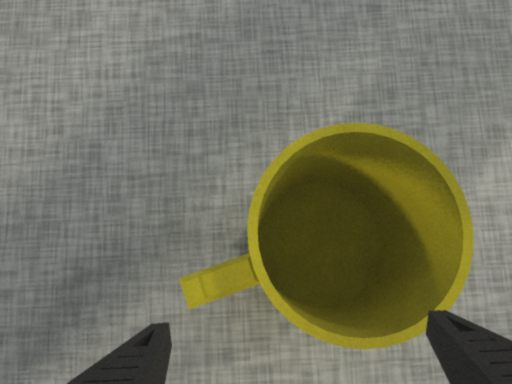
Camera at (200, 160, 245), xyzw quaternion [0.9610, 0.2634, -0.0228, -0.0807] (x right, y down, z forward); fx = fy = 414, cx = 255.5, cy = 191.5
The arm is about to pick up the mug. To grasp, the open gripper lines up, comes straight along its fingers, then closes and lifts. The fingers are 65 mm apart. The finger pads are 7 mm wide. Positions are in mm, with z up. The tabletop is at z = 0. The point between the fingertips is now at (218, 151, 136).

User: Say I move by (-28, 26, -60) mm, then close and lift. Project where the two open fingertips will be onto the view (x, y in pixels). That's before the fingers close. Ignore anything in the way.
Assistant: (178, 215) and (336, 208)

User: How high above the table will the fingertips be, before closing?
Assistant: 75 mm

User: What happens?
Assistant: It's held firmly, and lifts cleanly.
